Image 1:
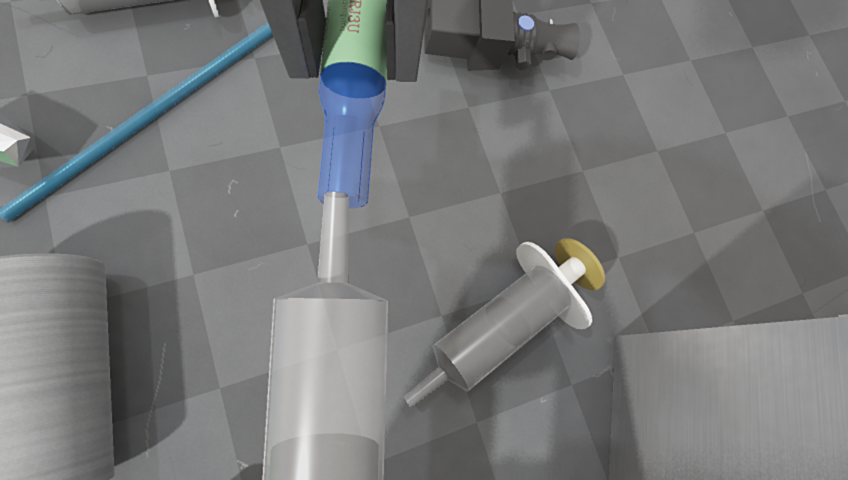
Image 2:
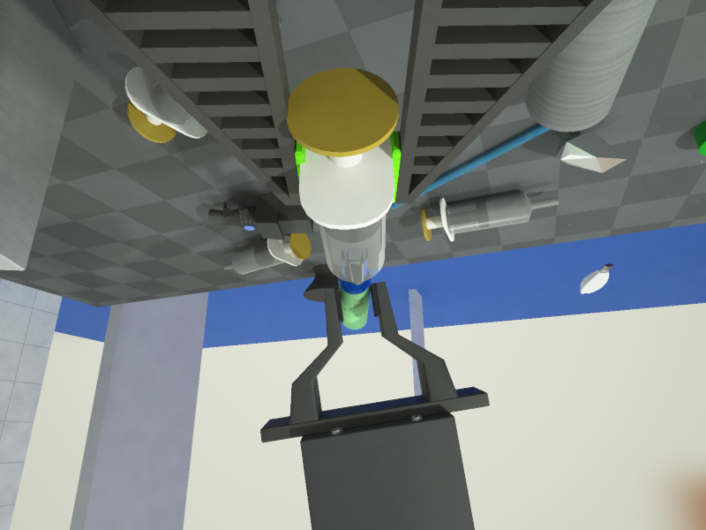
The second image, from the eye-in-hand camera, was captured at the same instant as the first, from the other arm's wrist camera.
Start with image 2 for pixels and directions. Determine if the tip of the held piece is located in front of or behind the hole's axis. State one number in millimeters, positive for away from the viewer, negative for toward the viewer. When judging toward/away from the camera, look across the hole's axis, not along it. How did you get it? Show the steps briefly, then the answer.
Image 2: tip at (357, 279), hole at (354, 253)
Image 1: tip at (336, 195), hole at (342, 201)
Let g be the gap along the axis, d the offset away from image 2's camera, and s the offset to the right in image 2
s ≈ 1.3 mm
In image 2 it looks -10.0 mm out along the axis: 0.41 g + 0.91 d - 0.01 s = -10.0
In image 1 it looks -1.1 mm out along the axis: 0.96 g + 0.29 d = -1.1
Solving: g = 2.5 mm, d = -12.1 mm
=> -12.1
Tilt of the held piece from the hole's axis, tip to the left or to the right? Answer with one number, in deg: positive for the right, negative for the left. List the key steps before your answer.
Tip at (357, 279)
50 mm back along its center line: (350, 206)
If it were straight, that would be at (358, 216)
The difference has a component of 8.2 px to the left
At about 3.51 px/mm, that's 8.2 / 3.51 = 2.3 mm
Its back end leans asin(2.3 / 50) = 3° that way, so its tip points to the right
=> 3
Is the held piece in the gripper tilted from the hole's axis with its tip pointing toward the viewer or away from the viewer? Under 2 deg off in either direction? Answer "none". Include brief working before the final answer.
Tip at (357, 279)
50 mm back along its center line: (350, 206)
If it were straight, that would be at (358, 216)
The difference has a component of 10.2 px away from the viewer
At about 3.08 px/mm, that's 10.2 / 3.08 = 3.3 mm
Its back end leans asin(3.3 / 50) = 4° that way, so its tip points toward the viewer
=> toward
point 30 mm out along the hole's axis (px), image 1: (330, 345)
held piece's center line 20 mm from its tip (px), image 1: (332, 302)
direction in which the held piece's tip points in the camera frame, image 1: [0.01, -0.99, 0.15]
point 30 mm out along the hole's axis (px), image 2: (354, 216)
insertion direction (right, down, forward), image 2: [0.00, 0.39, 0.92]
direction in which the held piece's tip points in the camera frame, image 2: [0.05, 0.45, 0.89]
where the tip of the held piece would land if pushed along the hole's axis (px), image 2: (357, 281)
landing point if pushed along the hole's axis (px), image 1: (337, 182)
